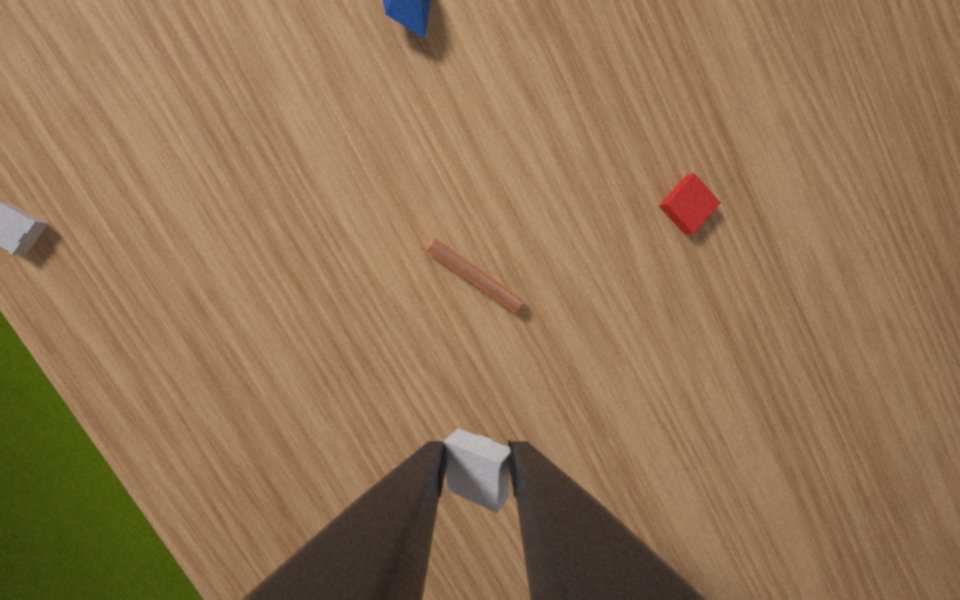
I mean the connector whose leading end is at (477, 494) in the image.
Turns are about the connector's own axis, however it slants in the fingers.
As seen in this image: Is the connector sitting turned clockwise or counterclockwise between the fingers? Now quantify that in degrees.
Clockwise, 31 degrees

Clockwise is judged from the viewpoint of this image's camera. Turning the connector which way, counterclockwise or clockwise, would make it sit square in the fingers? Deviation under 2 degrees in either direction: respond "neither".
Counterclockwise

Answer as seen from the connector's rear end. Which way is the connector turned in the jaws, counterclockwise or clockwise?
Clockwise
